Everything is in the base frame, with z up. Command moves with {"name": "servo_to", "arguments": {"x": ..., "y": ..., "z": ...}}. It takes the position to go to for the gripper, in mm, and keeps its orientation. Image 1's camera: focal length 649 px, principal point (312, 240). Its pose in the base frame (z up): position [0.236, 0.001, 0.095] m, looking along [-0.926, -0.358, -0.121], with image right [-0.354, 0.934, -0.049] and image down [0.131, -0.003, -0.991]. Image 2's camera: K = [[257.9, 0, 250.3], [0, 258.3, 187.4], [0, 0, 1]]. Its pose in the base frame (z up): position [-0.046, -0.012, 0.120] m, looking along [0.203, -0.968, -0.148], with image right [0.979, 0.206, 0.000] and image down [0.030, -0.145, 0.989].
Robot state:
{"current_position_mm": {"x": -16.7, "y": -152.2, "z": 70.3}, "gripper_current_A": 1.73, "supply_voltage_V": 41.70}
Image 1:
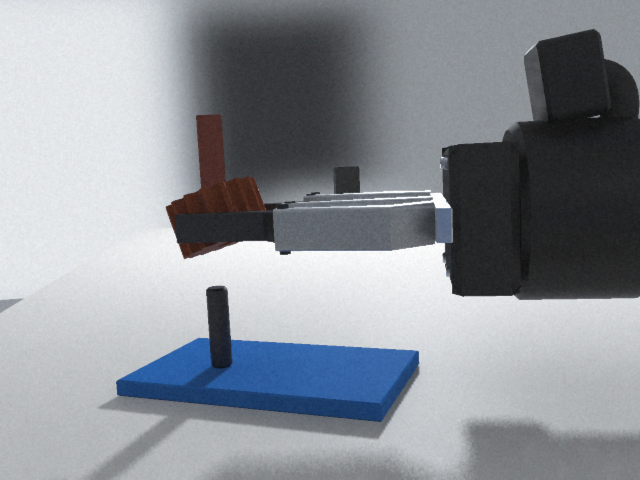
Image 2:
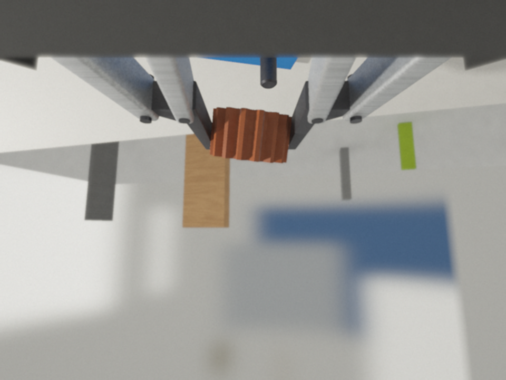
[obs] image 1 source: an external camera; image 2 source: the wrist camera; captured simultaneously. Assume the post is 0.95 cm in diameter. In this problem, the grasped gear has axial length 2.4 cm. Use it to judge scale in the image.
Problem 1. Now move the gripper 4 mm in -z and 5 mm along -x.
{"name": "servo_to", "arguments": {"x": -21.7, "y": -152.2, "z": 66.3}}
